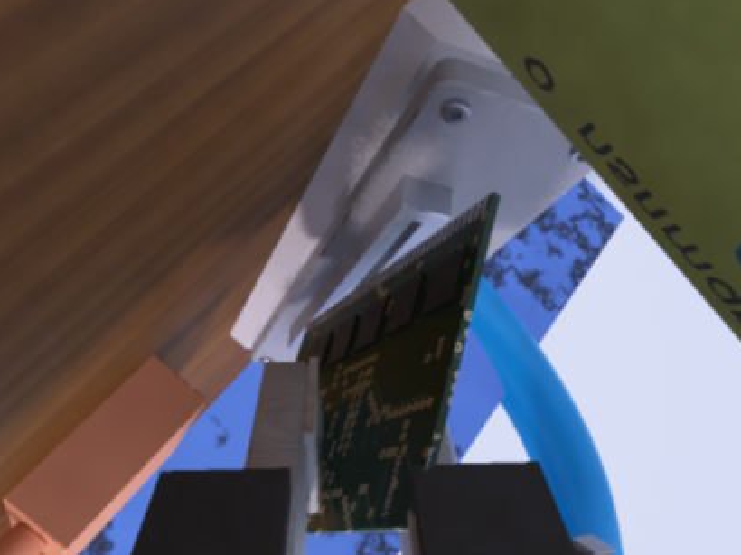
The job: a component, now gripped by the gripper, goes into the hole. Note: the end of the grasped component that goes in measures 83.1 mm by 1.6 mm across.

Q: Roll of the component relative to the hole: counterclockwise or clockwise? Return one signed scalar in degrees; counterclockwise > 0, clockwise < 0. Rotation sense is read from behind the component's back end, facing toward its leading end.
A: -7

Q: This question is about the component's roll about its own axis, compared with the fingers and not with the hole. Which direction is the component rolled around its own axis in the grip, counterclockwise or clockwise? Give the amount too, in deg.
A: 27 degrees clockwise

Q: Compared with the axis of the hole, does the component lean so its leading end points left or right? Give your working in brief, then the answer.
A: Leading end at (382, 273)
50 mm back along its center line: (319, 487)
If it were straight, that would be at (364, 497)
The difference has a component of 45.2 px left
At about 4.98 px/mm, that's 45.2 / 4.98 = 9.1 mm
Its back end leans asin(9.1 / 50) = 10° that way, so its leading end points right
=> right

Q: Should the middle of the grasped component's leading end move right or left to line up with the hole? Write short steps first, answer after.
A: Leading end at (382, 273), hole at (351, 297)
Gap along the axis ≈ 4.2 mm
Pushed straight in, it lands at (384, 256)
Its miss has a component of 28.9 px right
Scale that way ≈ 4.18 px/mm
Offset = 28.9 / 4.18 = 6.9 mm
=> left

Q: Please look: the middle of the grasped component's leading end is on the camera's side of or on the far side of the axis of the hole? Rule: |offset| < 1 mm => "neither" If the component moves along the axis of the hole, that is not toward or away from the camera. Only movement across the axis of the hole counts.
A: camera's side

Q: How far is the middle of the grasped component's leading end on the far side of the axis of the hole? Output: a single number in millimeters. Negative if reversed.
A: -23.9

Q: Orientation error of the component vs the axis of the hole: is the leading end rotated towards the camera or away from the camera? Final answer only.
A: away

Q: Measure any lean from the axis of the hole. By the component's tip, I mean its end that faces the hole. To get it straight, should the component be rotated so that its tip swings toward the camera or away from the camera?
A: Toward the camera

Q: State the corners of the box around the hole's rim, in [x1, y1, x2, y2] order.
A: [305, 223, 420, 346]

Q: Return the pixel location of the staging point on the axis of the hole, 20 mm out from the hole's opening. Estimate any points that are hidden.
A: (344, 371)

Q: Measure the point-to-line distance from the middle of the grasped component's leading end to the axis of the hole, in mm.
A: 24.9
